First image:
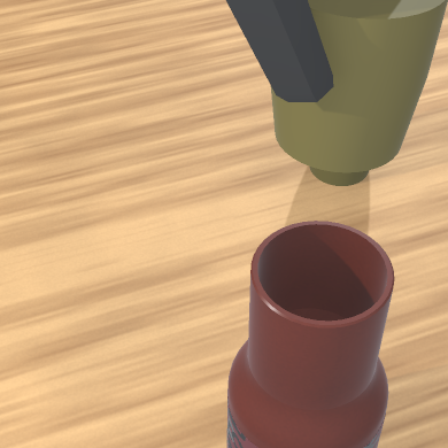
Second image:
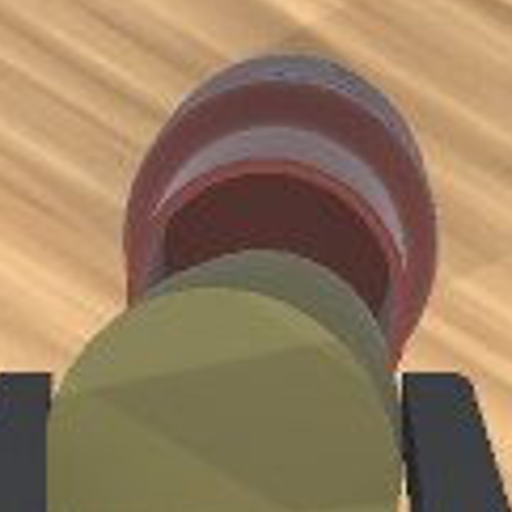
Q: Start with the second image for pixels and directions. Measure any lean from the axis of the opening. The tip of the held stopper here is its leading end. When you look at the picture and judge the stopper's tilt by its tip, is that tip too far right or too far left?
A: The tip is too far right.
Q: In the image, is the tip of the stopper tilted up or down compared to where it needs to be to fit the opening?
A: up
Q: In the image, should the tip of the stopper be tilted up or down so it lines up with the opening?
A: down
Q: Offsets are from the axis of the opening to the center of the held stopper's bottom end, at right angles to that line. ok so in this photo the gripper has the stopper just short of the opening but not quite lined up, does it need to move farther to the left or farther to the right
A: farther to the left
